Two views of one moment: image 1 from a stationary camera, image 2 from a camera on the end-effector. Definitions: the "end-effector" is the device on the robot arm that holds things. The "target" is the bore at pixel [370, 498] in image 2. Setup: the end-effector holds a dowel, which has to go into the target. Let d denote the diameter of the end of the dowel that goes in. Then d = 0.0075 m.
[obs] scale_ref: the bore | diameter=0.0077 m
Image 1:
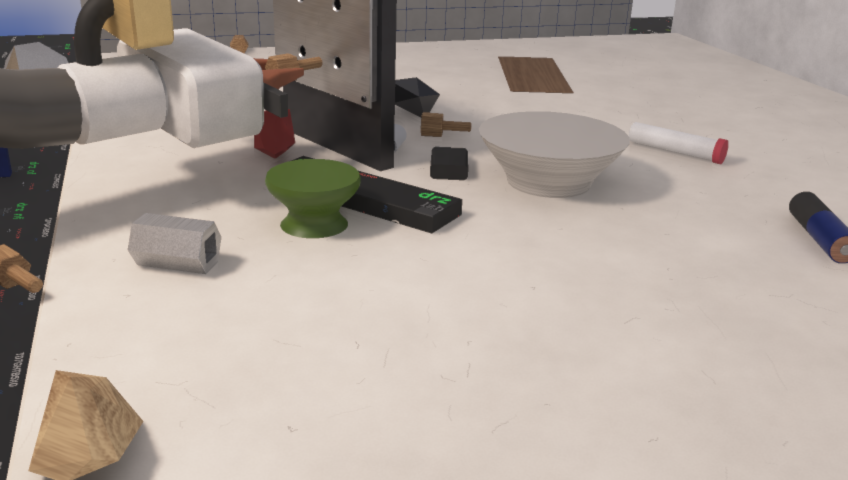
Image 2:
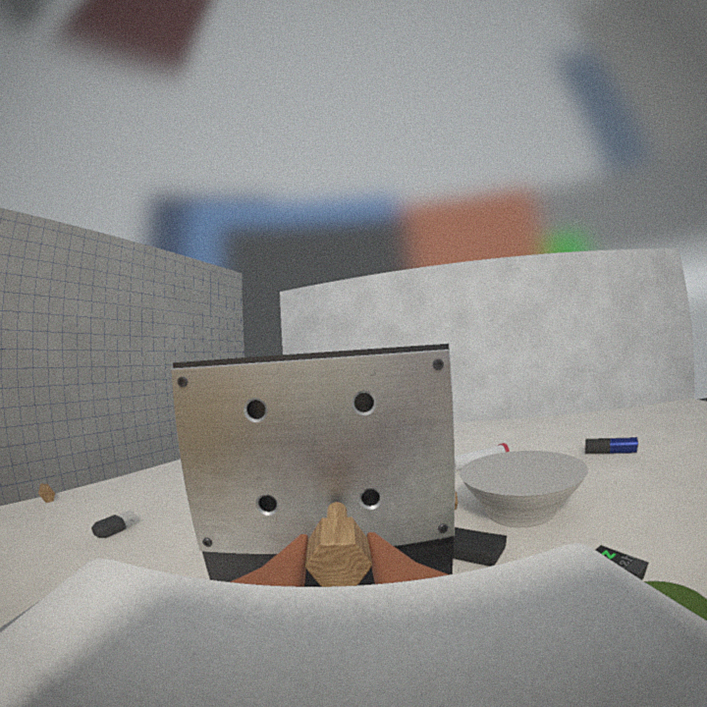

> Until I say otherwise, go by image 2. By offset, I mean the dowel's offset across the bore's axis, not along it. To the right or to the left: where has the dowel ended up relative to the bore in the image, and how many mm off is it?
To the left, 13.6 mm
